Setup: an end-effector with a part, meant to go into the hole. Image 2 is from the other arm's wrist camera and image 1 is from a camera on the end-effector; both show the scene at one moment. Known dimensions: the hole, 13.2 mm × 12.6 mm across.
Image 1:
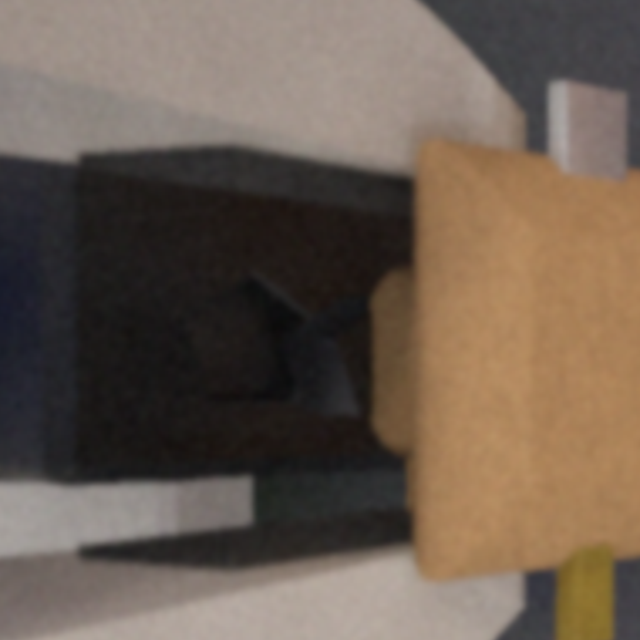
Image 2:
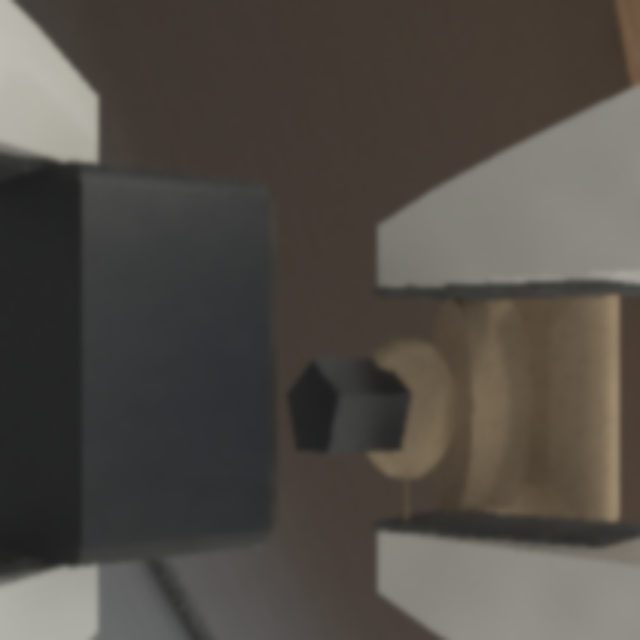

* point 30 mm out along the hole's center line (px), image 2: (426, 396)
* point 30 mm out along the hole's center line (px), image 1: (424, 345)
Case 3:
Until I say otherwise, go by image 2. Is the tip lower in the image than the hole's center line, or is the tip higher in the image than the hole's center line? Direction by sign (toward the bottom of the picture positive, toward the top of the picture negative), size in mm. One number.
1
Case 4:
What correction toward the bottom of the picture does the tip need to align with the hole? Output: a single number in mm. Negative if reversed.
-1
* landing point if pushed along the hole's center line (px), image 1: (262, 359)
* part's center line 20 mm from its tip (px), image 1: (462, 361)
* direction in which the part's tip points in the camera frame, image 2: [-0.72, 0.00, -0.69]
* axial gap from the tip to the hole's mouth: 14 mm
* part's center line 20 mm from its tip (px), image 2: (450, 406)
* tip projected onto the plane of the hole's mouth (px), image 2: (193, 414)
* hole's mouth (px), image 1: (255, 345)
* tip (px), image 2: (312, 410)
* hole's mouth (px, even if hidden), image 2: (197, 401)
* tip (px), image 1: (339, 360)
